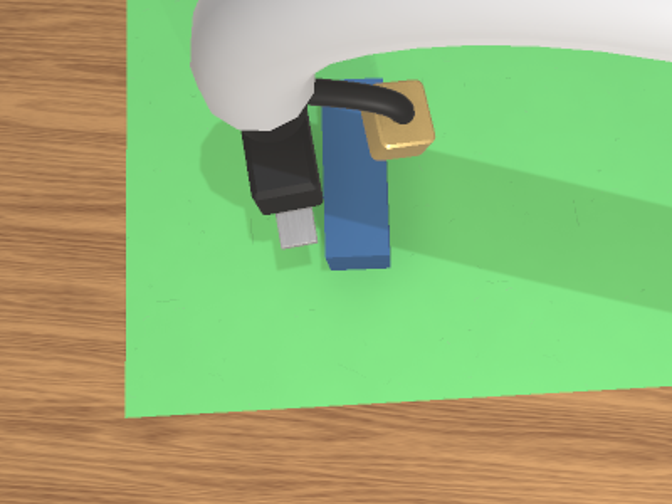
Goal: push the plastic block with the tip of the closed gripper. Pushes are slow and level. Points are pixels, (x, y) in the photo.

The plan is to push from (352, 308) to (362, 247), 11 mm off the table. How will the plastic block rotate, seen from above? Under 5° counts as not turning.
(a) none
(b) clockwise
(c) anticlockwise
a
